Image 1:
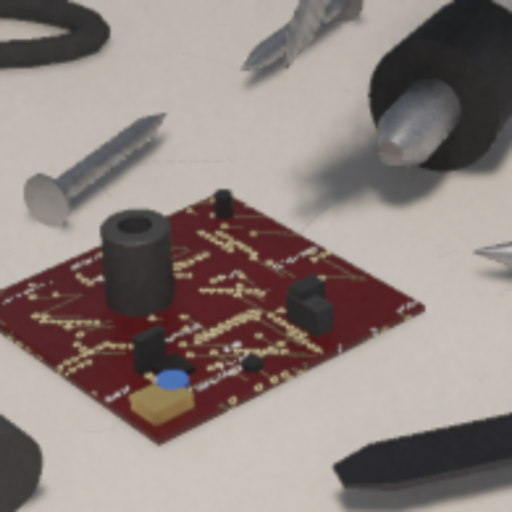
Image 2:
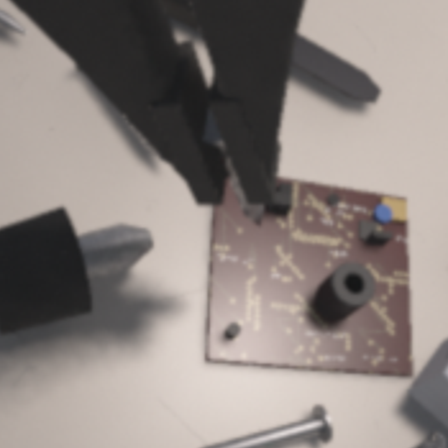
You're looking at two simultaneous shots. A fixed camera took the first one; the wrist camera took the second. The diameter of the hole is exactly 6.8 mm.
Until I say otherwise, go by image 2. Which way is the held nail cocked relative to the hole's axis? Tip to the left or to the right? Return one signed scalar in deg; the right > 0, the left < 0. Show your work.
Tip at [259, 225]
10 mm back along its center line: [251, 204]
If it were straight, that would be at [270, 209]
The difference has a component of 18.4 px to the left
At about 4.01 px/mm, that's 18.4 / 4.01 = 4.6 mm
Its back end leans asin(4.6 / 10) = 27° that way, so its tip points to the right
Answer: +27
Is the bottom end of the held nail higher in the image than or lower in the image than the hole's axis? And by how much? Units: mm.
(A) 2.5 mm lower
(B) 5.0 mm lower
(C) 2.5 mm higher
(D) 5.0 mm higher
C
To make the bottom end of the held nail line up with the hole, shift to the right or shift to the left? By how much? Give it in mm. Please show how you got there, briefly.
Tip at [259, 225], hole at [354, 283]
Gap along the axis ≈ 21.6 mm
Pushed straight in, it lands at [238, 254]
Its miss has a component of 117.9 px to the left
Scale that way ≈ 3.41 px/mm
Offset = 117.9 / 3.41 = 34.6 mm
Answer: 34.6 mm right
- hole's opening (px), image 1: [134, 225]
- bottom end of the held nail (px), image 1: [285, 69]
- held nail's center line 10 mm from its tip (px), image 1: [306, 19]
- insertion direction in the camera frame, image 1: [0.06, 0.75, 0.66]
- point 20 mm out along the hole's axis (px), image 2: [382, 259]
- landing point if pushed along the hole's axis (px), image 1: [286, 171]
